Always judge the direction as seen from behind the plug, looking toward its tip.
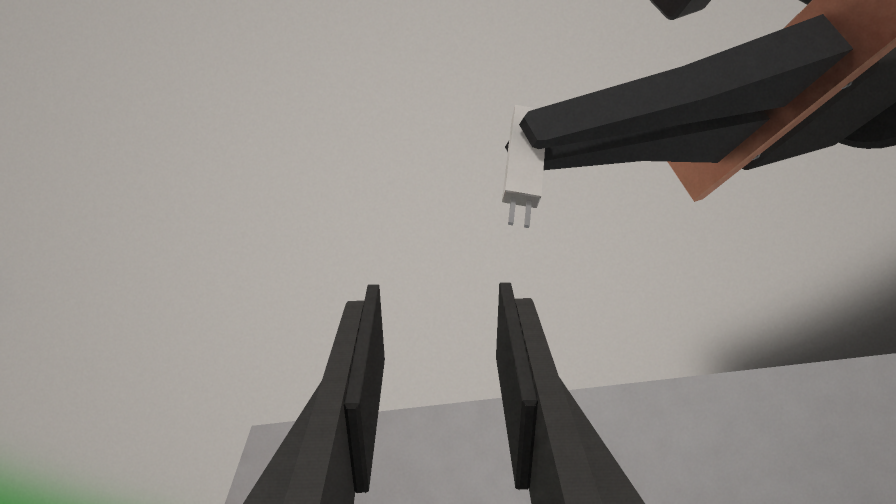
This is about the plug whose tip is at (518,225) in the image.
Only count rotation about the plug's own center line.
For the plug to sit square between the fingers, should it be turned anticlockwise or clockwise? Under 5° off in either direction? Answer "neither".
anticlockwise
